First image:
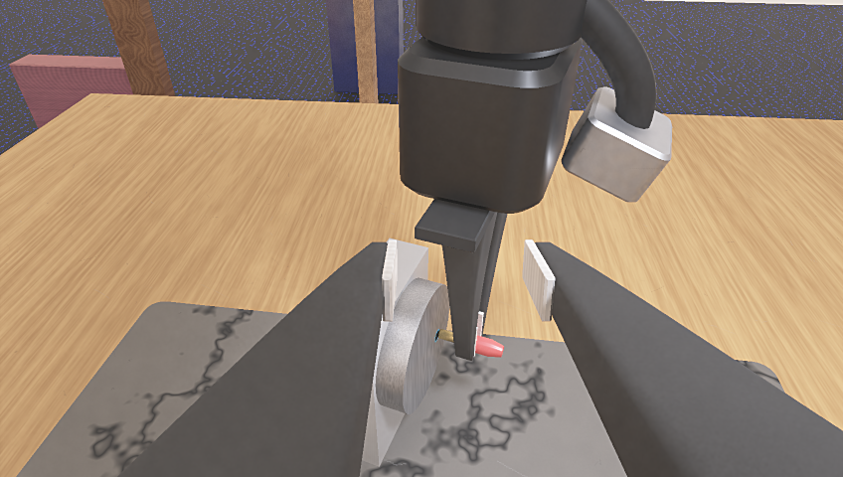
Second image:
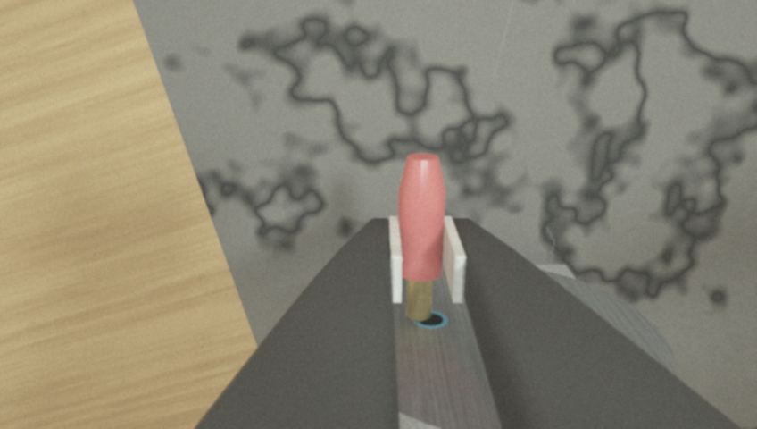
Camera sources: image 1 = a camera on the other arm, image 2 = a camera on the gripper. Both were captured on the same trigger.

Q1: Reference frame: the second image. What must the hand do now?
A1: Move the grasped component 2.5 mm to the right. Then slide it straight in.
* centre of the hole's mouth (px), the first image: [437, 335]
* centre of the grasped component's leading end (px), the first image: [438, 333]
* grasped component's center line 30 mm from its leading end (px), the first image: [491, 348]
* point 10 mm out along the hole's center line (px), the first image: [454, 340]
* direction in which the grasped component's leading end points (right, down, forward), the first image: [-0.93, -0.22, 0.29]
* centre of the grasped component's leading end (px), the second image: [418, 317]
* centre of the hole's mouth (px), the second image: [430, 319]
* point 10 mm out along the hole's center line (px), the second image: [431, 277]
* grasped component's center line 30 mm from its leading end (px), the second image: [422, 185]
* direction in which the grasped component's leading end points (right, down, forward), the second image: [0.00, 0.94, 0.33]
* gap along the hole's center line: 0.2 mm
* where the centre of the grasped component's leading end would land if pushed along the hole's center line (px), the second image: [418, 318]
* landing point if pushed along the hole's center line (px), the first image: [438, 333]
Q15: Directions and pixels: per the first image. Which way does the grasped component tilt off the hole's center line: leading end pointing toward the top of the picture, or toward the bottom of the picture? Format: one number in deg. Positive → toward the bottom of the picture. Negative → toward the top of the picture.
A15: 0
